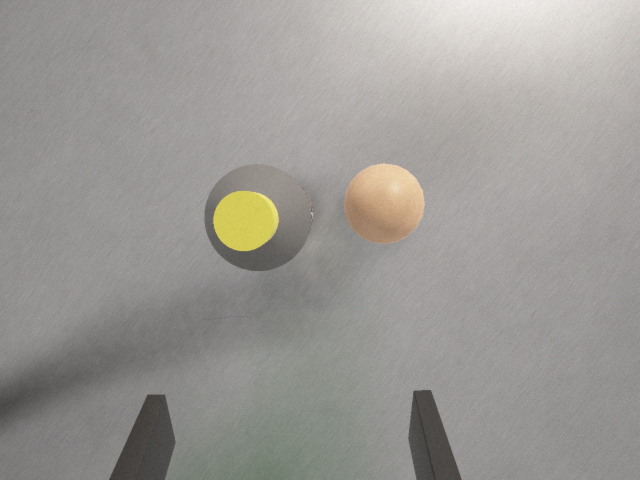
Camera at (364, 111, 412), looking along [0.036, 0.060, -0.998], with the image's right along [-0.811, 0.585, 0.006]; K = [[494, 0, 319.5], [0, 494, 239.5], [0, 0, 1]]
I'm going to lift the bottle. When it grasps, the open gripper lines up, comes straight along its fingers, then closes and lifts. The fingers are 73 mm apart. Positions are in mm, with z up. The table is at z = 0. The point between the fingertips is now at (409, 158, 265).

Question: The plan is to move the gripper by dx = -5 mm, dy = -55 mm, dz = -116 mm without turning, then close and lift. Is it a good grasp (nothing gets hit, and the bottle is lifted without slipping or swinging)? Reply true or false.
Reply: true
